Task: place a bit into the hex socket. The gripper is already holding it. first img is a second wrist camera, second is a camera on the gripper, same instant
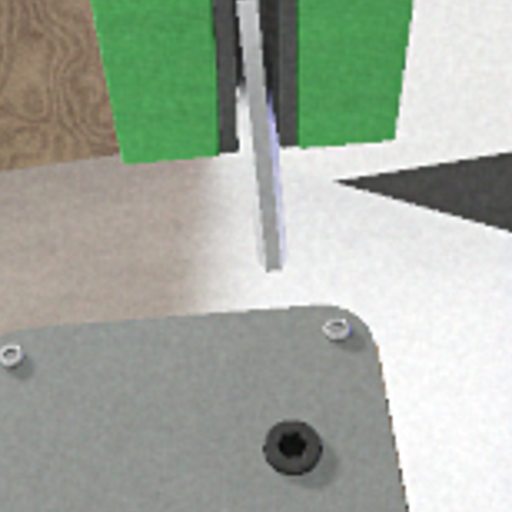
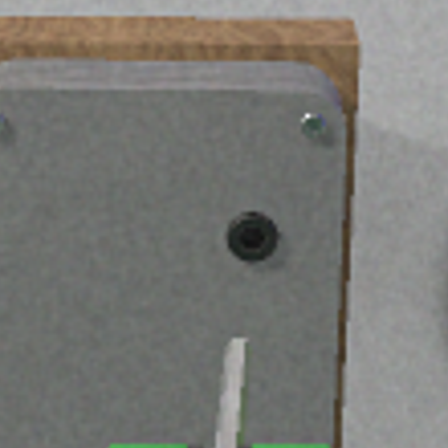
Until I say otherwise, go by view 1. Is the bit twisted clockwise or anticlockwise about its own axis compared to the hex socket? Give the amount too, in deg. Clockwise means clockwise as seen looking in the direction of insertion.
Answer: Hard to tell from this view: somewhere between 15° clockwise and 20° anticlockwise. I'd look again from closer, or from another side.

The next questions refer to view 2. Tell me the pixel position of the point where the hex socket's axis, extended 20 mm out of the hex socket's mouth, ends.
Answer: (254, 289)

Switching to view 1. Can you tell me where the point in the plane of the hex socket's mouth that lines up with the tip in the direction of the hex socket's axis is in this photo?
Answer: (273, 436)

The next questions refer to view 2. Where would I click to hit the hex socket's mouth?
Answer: (252, 239)

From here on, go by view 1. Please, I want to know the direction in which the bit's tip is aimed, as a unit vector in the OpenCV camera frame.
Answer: [0.11, 0.56, 0.82]

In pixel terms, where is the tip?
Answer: (273, 260)

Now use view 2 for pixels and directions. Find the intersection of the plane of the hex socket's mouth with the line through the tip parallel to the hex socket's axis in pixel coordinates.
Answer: (236, 230)

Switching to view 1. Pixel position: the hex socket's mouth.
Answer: (292, 444)

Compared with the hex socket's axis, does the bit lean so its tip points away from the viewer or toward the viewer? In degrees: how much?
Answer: Away, 8°

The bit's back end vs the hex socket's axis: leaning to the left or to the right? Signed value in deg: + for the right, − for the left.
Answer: -3

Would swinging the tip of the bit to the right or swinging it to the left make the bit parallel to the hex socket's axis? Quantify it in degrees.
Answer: Left, 3°

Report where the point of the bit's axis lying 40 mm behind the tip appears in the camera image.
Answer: (253, 67)

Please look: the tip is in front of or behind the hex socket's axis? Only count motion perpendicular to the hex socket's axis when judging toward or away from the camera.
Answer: Behind

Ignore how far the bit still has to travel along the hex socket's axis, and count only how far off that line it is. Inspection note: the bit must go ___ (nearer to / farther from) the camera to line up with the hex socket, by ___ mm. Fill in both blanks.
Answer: Nearer to, 1.2 mm

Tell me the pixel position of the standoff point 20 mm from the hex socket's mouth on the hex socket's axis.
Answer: (293, 370)

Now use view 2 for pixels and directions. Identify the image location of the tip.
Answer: (239, 346)

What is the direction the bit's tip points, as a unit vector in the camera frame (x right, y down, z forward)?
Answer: [0.06, -0.55, 0.83]

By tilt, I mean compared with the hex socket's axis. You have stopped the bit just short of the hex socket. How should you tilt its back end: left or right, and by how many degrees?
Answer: Right, 4°

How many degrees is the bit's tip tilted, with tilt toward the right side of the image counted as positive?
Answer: 4°
